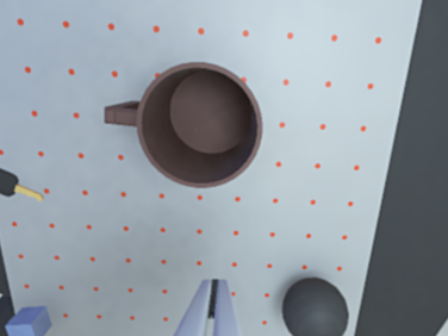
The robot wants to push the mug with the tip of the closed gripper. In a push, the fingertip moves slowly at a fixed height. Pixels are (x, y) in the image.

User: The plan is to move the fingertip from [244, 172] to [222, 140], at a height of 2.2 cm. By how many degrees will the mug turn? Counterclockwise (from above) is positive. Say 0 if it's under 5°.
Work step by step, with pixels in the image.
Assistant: In the image, it goes mostly up.
The center of mass is at [200, 117]. Projected to the push's height, it's at [203, 114].
The push's line passes through the center of mass.
Pushing up, through the center of mass, slides it with almost no turn.
Answer: 0
